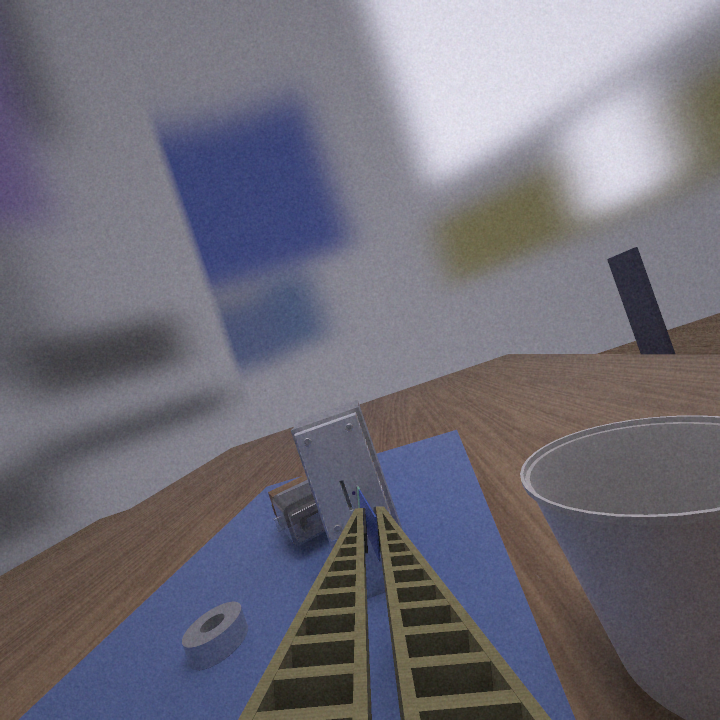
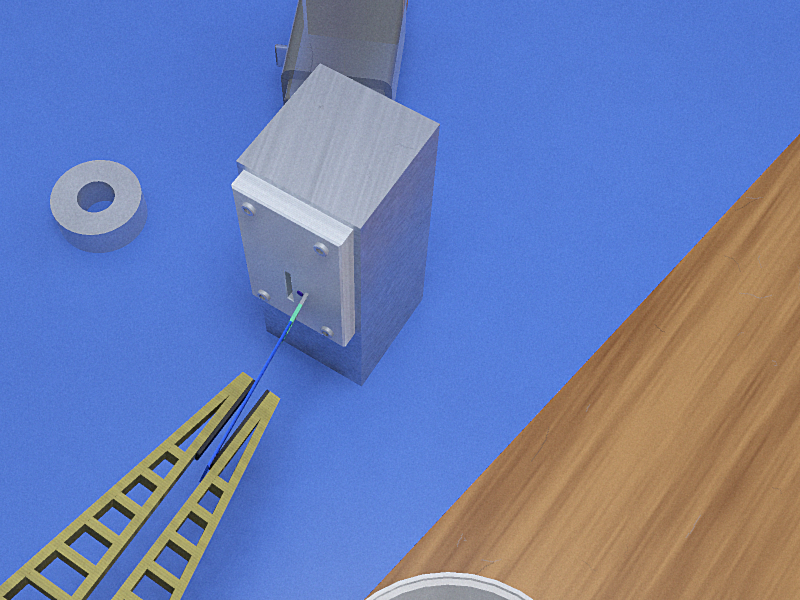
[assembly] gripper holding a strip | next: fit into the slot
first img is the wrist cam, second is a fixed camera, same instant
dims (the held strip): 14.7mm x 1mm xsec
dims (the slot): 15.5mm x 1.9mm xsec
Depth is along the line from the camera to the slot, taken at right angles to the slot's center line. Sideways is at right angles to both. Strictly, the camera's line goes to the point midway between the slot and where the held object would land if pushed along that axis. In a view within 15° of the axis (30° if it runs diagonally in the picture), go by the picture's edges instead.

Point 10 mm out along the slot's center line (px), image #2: (267, 312)
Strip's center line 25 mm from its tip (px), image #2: (260, 375)
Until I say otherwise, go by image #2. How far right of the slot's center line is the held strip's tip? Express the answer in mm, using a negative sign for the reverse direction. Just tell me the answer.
6.0
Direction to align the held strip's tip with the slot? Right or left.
Left
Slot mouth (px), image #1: (346, 495)
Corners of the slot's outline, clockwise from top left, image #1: (339, 481), (342, 480), (353, 509), (349, 510)
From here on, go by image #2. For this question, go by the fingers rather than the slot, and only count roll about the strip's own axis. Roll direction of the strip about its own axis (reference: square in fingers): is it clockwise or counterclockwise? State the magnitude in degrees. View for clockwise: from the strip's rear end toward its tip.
0 degrees
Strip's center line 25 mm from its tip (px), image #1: (365, 513)
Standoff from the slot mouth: 1.4 mm
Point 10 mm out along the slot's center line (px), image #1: (345, 503)
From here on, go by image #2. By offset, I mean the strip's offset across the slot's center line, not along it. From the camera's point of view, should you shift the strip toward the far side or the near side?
The near side
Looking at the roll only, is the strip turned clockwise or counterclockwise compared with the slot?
Clockwise
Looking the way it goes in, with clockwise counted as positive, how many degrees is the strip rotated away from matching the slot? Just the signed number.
+15
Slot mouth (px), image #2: (288, 286)
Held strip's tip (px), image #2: (301, 304)
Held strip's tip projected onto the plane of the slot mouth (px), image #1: (358, 499)
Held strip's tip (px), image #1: (358, 500)
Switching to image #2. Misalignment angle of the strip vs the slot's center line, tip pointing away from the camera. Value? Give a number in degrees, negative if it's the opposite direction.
8
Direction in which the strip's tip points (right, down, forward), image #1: [-0.13, 0.14, 0.98]
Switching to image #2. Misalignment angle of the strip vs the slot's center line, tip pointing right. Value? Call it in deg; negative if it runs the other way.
-6
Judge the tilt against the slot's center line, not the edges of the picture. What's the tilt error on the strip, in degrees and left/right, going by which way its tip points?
6° left
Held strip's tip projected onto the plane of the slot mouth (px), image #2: (304, 300)
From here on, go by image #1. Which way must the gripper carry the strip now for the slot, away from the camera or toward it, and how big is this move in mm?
Toward the camera, 1.7 mm.
